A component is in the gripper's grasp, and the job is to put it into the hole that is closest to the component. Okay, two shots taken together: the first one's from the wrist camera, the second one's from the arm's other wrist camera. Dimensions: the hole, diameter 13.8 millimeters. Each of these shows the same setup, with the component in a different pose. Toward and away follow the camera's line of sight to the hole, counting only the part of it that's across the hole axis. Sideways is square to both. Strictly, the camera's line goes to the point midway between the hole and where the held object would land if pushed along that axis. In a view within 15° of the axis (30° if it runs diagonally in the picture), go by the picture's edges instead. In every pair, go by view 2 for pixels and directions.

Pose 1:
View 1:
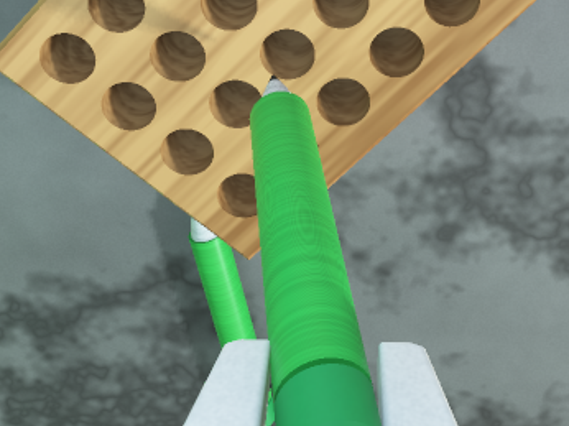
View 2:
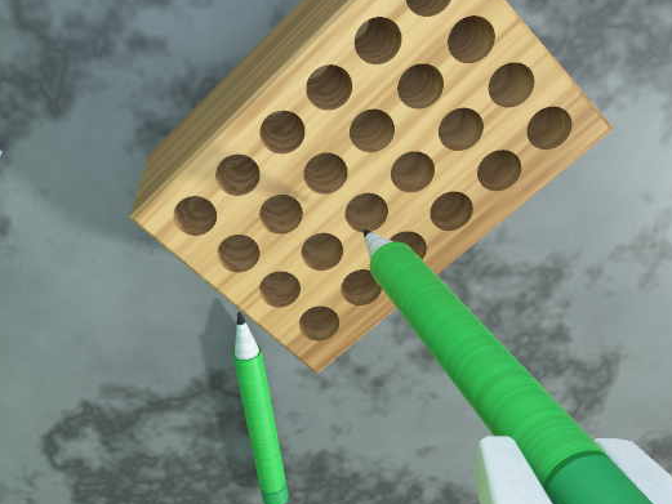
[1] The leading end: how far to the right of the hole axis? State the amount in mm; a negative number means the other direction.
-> -2.9
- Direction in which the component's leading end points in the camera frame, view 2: [-0.18, -0.33, 0.93]

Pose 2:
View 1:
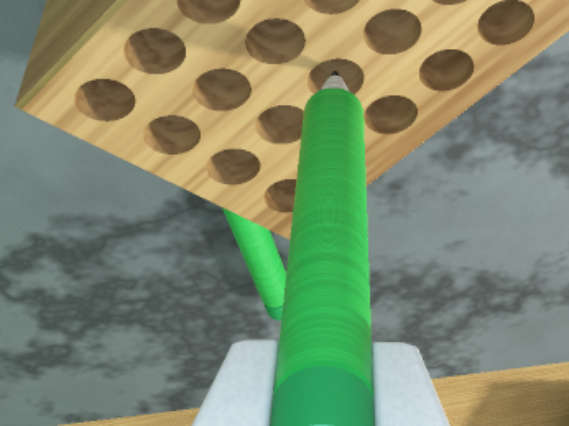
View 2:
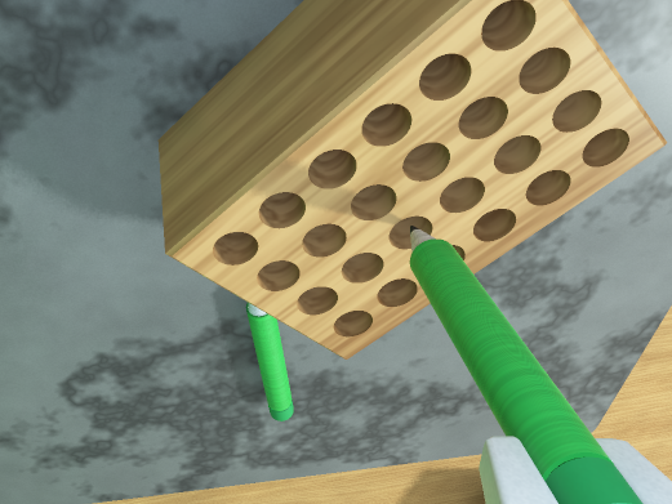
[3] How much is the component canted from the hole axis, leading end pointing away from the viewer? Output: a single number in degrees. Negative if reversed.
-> +18
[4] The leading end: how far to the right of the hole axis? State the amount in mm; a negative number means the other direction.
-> +1.1
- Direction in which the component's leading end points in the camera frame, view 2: [-0.03, -0.34, 0.94]

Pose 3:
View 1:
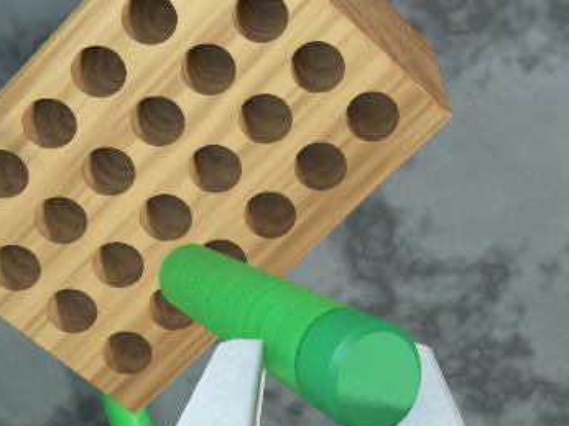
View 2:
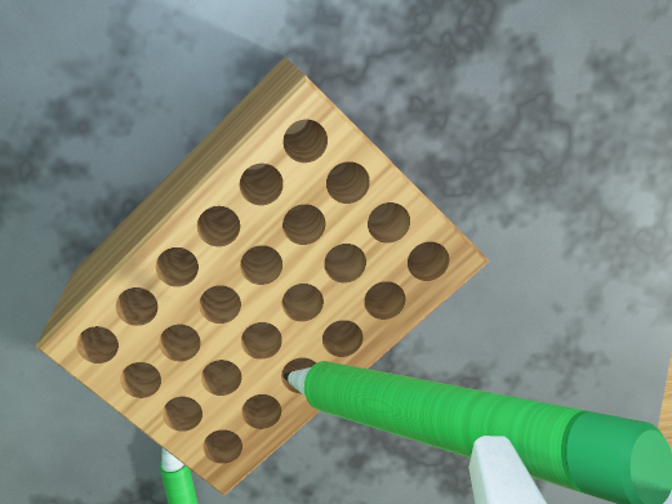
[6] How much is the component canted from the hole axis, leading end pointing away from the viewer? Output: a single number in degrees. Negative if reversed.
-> +20
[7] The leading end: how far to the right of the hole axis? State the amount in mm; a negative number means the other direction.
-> +5.4
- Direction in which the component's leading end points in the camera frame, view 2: [-0.45, 0.16, 0.88]

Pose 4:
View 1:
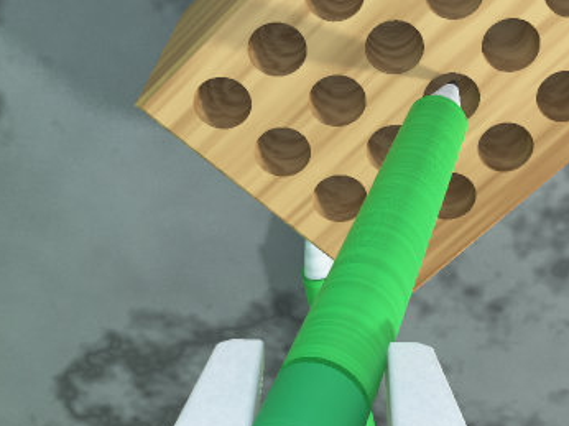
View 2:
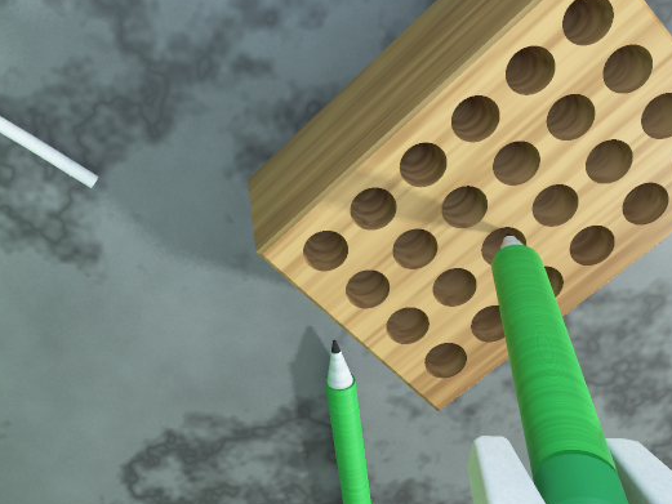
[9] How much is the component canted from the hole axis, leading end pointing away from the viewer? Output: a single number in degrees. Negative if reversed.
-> +12
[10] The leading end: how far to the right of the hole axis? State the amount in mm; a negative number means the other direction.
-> +3.5
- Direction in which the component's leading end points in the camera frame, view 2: [0.27, -0.32, 0.91]

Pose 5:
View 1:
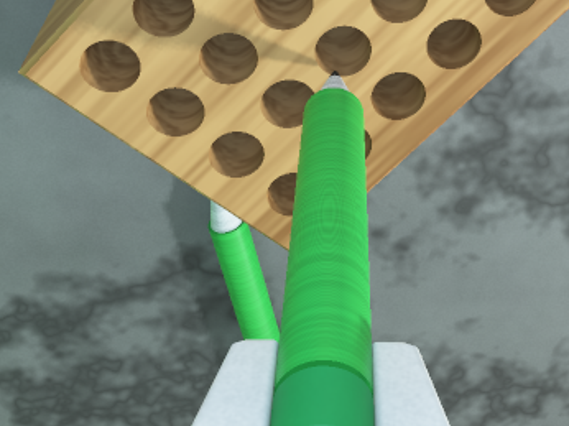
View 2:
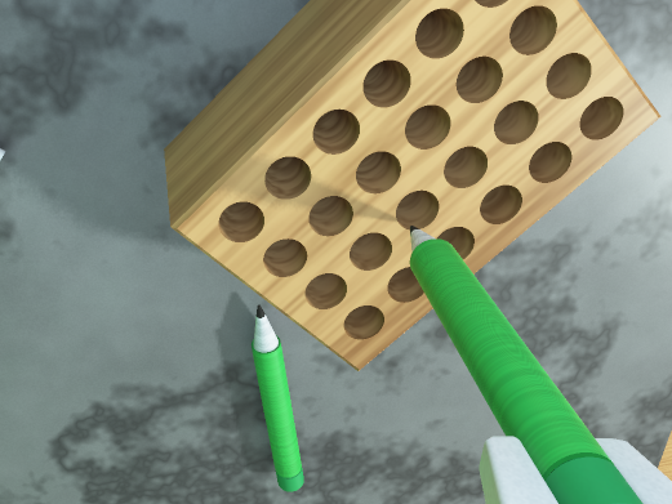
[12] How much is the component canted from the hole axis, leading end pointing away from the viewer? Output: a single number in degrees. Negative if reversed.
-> +7
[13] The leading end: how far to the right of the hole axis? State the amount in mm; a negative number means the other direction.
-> -4.5
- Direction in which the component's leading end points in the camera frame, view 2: [-0.03, -0.34, 0.94]
